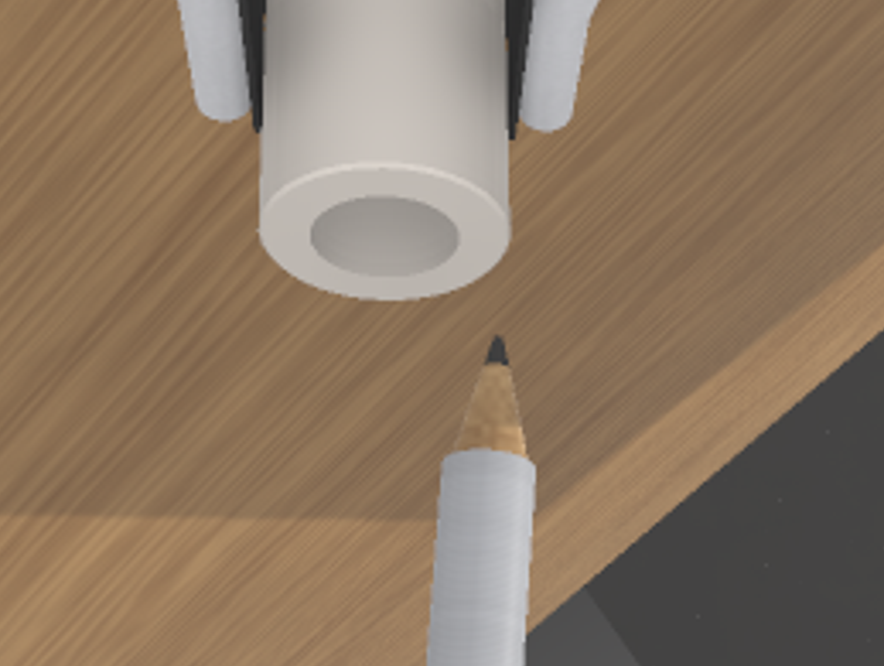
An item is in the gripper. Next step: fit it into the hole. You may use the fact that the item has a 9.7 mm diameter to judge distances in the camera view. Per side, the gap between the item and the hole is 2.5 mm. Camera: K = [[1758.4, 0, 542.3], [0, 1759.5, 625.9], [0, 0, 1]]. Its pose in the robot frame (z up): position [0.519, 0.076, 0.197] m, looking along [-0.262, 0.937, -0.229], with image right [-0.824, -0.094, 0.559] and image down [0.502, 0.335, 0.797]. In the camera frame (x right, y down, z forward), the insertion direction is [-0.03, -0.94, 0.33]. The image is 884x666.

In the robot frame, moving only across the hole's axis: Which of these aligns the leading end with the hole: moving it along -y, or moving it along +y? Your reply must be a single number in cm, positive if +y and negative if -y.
-1.39

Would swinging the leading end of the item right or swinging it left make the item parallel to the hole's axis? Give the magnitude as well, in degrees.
left, 4.7 degrees

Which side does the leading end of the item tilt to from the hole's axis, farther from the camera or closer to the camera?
closer

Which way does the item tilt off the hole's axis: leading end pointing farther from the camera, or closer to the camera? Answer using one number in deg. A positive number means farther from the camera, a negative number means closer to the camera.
-4.5

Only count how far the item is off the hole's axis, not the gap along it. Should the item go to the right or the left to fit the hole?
It should go to the left.

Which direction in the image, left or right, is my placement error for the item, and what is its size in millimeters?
Right, 11.4 mm

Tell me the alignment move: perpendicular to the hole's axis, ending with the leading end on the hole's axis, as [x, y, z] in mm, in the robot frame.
[10.2, -13.9, -6.5]

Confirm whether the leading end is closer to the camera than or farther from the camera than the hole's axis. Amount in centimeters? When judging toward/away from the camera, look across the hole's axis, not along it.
farther, 1.44 cm

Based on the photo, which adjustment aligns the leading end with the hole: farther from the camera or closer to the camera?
closer

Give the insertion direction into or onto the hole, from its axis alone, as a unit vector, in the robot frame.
[-0.54, 0.00, -0.84]

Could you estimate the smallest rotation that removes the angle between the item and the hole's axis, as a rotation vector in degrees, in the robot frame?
[4, -4, -3]
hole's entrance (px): (385, 238)
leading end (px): (498, 337)
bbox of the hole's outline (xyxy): [310, 196, 459, 277]
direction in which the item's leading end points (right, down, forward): [0.06, -0.96, 0.26]
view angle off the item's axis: 65.5 degrees
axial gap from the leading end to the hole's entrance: 0.29 cm
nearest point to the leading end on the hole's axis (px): (384, 264)
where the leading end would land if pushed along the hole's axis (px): (498, 312)
